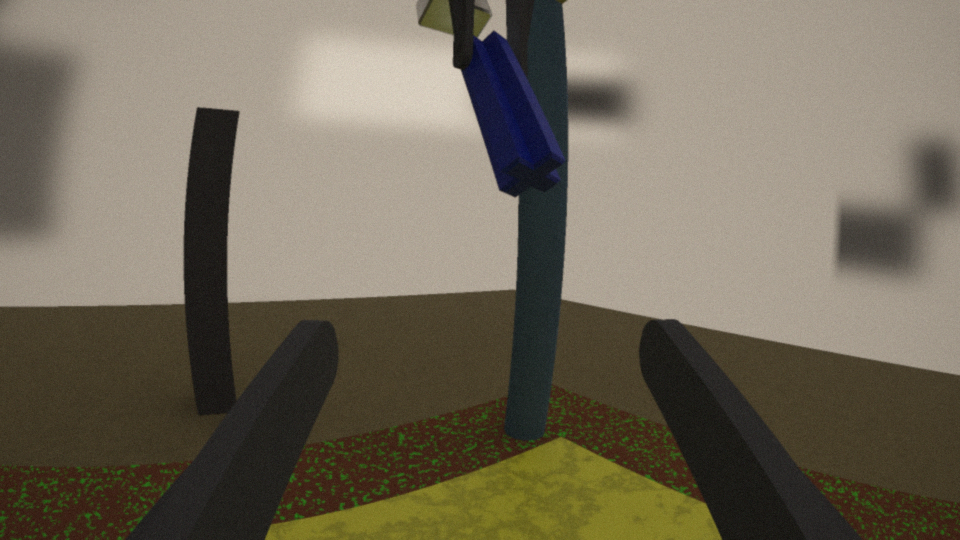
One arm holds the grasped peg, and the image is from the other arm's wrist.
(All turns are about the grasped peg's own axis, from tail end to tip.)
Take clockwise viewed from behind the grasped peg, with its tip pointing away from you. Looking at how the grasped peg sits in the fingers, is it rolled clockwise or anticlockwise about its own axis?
anticlockwise

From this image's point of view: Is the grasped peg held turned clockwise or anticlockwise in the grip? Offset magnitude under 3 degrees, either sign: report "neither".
clockwise

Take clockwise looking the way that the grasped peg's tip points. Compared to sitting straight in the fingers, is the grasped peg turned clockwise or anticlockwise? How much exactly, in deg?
anticlockwise, 16 degrees
